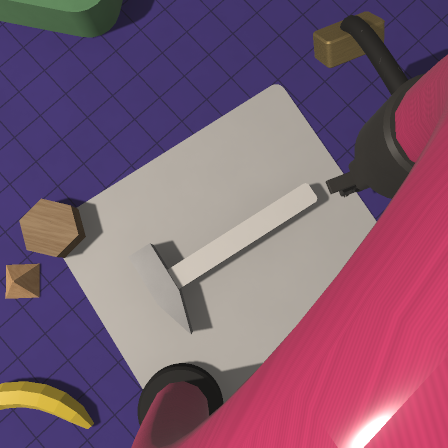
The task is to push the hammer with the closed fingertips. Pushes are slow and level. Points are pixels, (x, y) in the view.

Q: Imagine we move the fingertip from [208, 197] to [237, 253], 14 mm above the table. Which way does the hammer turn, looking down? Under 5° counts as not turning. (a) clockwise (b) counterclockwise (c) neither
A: a
